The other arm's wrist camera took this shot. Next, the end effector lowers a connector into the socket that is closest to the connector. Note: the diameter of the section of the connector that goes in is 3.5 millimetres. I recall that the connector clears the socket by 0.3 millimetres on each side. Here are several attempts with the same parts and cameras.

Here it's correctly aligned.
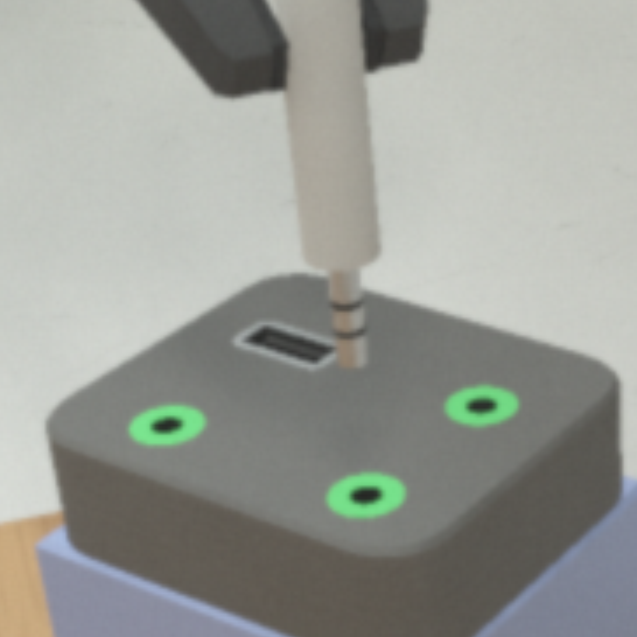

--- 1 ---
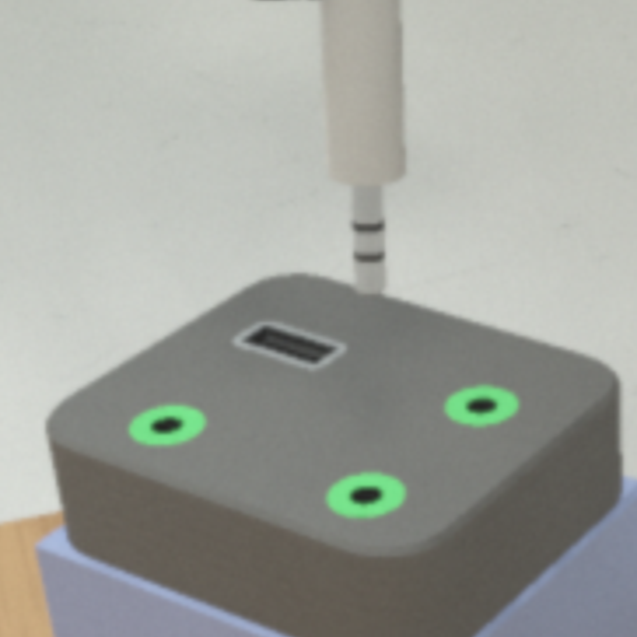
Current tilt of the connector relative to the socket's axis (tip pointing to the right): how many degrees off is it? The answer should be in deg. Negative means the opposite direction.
-3

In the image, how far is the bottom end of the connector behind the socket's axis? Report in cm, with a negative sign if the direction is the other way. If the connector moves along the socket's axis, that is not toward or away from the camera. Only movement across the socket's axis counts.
+0.4

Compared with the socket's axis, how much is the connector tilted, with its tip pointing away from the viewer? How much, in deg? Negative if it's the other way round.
-6
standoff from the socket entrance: 2.5 cm

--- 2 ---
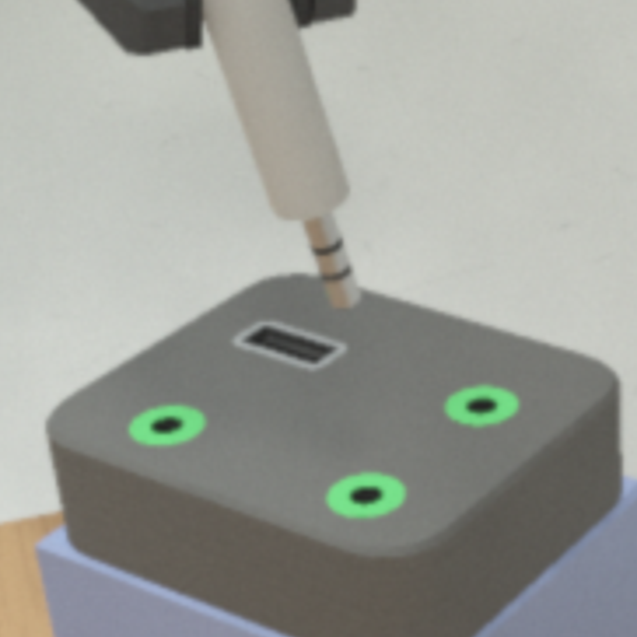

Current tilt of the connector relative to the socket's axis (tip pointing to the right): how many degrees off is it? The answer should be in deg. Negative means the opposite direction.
+11

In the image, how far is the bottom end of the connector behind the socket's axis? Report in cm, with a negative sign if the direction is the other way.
0.0

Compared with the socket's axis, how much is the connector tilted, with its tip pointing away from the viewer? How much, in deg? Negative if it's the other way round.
+6
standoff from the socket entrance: 2.6 cm

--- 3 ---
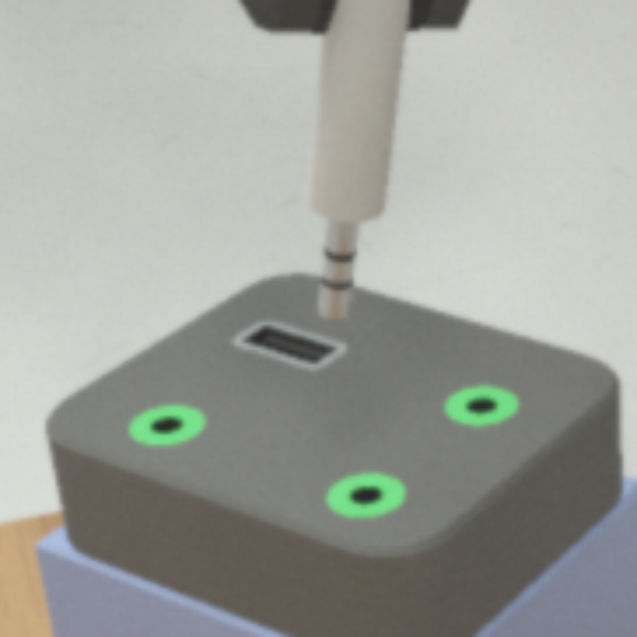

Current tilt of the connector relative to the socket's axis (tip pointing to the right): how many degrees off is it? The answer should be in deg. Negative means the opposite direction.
-11

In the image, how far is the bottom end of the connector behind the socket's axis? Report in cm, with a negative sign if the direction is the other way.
+0.3
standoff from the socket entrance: 2.3 cm

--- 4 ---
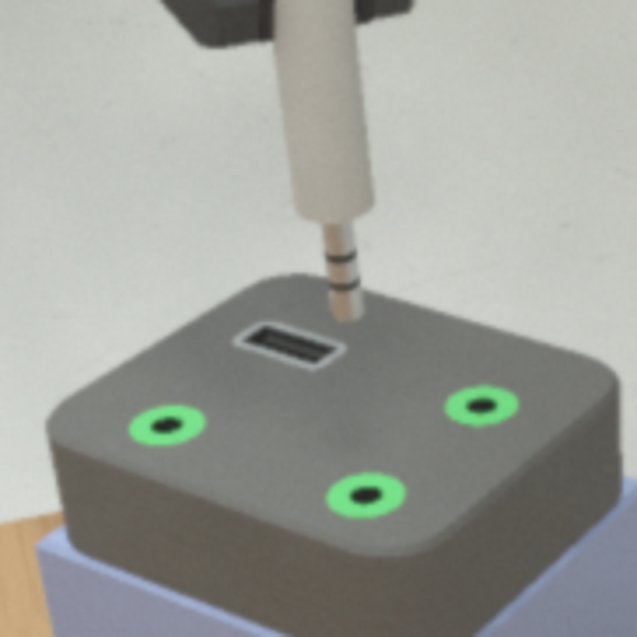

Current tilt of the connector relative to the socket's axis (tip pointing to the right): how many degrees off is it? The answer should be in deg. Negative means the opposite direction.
+1

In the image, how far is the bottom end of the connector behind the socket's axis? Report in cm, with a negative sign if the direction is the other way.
0.0

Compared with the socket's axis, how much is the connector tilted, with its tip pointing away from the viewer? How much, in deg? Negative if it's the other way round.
+2
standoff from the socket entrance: 2.4 cm

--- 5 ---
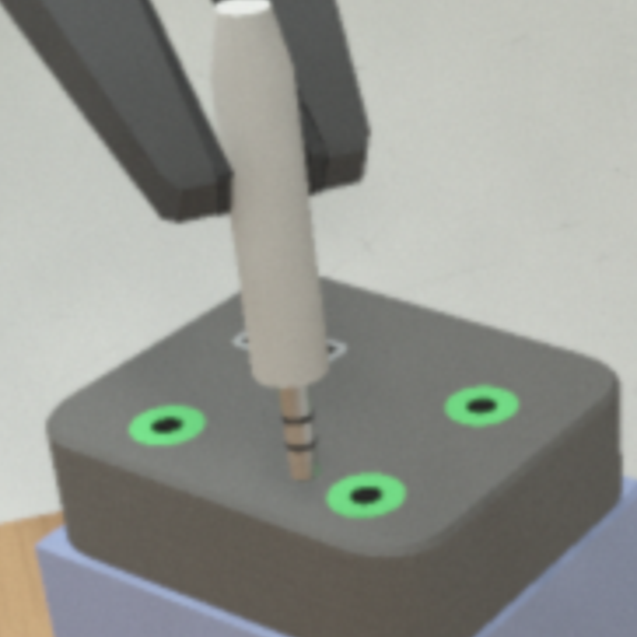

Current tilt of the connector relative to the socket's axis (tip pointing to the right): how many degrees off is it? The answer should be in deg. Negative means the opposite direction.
+1

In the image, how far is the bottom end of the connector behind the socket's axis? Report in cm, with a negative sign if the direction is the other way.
0.0

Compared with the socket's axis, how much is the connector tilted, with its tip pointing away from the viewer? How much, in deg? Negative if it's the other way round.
-2
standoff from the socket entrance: 0.4 cm

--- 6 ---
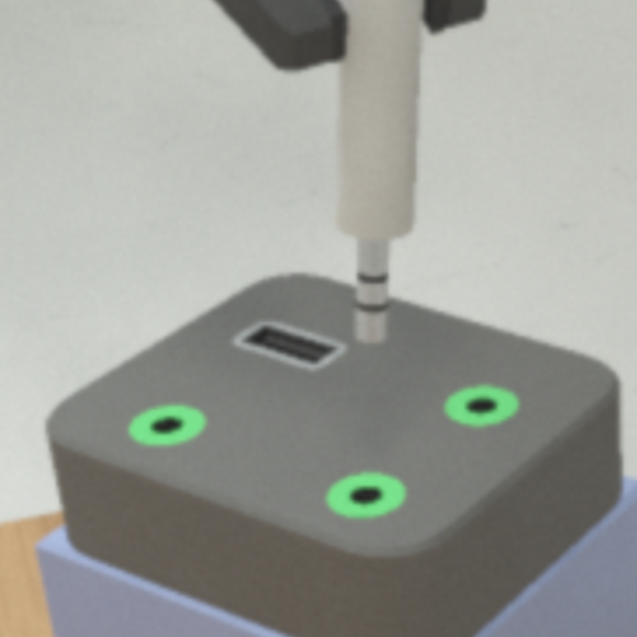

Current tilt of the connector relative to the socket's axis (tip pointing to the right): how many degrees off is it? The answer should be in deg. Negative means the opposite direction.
-6

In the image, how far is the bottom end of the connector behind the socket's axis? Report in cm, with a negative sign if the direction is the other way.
+0.1

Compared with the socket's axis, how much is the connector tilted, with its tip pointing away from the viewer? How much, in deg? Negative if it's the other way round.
-3
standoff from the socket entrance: 2.0 cm
